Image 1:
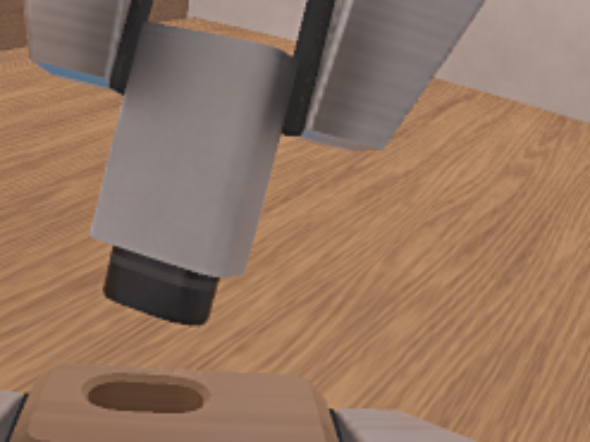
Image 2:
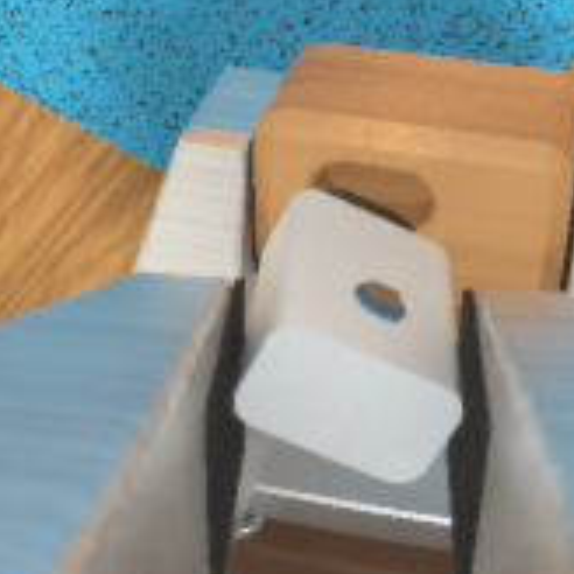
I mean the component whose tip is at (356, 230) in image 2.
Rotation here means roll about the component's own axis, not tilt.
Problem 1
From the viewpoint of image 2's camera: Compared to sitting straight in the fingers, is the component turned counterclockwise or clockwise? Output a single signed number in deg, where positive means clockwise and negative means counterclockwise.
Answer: 24
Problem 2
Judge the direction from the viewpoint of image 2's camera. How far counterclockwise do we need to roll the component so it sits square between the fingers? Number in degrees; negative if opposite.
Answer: 24
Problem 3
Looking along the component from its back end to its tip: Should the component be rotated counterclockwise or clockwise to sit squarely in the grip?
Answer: Counterclockwise
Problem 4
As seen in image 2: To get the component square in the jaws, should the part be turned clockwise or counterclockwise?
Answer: Counterclockwise
